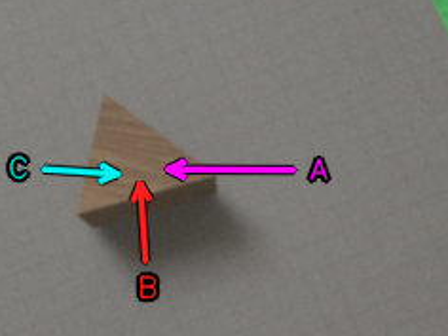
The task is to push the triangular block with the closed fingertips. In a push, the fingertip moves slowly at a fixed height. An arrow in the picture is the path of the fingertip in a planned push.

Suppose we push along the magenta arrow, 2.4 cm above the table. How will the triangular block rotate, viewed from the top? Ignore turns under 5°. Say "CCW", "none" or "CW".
CW
